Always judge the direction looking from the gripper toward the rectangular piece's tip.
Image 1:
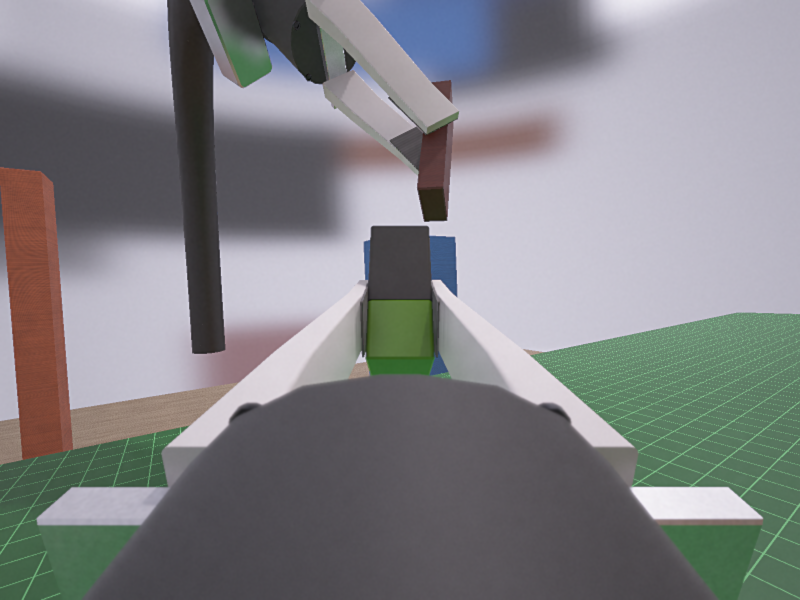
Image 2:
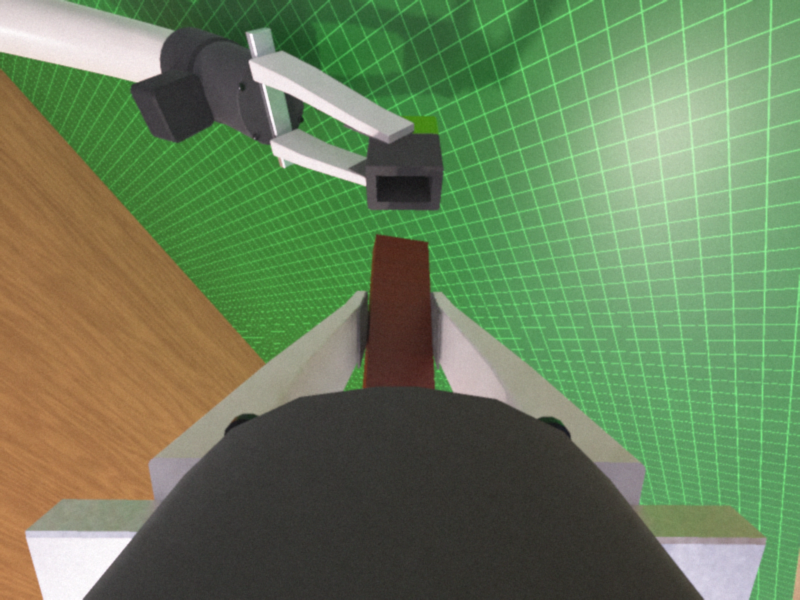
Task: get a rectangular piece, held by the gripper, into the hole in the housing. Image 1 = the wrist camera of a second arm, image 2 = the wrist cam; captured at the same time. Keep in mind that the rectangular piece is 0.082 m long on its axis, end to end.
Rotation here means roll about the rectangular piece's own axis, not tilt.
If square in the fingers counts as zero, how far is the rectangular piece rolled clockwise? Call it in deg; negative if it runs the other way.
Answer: 11

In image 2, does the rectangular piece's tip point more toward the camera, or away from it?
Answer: Away
